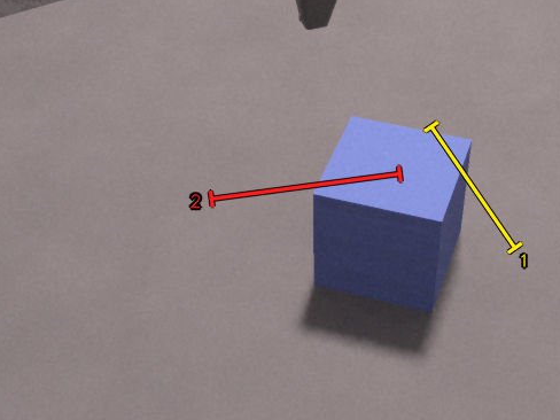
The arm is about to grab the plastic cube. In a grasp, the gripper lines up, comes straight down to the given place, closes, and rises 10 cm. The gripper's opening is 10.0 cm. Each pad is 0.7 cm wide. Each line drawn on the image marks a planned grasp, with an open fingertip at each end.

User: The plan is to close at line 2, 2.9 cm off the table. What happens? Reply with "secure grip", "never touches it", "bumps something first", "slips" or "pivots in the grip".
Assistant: bumps something first
